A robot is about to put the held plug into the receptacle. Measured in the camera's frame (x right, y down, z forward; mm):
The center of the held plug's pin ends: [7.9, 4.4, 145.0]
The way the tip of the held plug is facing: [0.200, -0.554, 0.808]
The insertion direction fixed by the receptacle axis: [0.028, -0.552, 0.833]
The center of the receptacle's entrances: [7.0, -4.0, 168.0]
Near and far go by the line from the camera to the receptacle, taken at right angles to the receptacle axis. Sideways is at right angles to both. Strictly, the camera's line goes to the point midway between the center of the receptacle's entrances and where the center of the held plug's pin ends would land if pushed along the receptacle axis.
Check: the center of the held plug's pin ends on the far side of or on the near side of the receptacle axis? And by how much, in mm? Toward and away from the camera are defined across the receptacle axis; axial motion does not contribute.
Near side, 6 mm
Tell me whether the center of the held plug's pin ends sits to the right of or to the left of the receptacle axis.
Right
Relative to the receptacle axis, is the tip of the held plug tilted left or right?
Right
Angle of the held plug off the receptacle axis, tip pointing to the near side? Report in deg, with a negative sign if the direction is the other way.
0
